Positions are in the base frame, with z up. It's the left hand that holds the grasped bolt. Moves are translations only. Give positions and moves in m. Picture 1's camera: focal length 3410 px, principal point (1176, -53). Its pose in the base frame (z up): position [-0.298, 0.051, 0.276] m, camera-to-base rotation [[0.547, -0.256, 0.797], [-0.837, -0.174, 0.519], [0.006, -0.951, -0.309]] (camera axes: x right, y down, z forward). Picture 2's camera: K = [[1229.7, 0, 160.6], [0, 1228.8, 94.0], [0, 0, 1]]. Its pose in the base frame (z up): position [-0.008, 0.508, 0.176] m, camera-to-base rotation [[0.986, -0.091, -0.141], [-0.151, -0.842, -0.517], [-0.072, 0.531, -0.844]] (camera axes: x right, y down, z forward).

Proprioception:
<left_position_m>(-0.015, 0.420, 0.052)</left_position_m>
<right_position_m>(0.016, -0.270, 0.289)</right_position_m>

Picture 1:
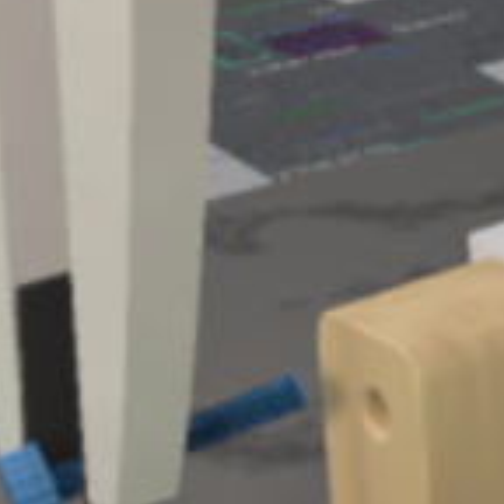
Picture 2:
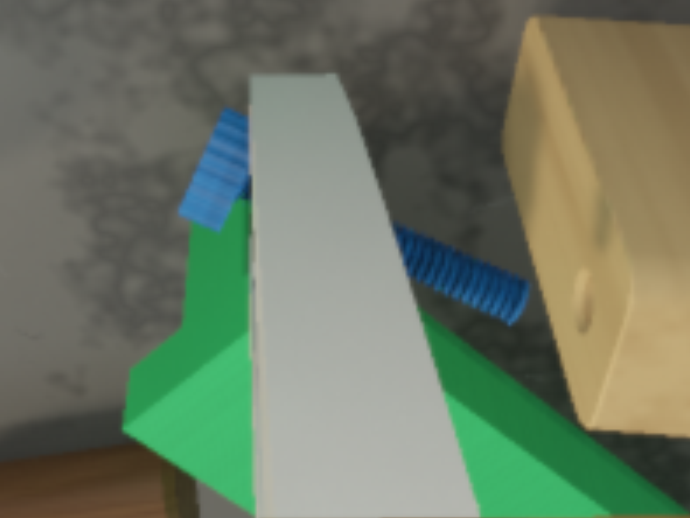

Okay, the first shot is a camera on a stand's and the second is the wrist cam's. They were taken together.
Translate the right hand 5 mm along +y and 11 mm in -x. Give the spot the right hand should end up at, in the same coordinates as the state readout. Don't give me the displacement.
(0.005, -0.265, 0.289)
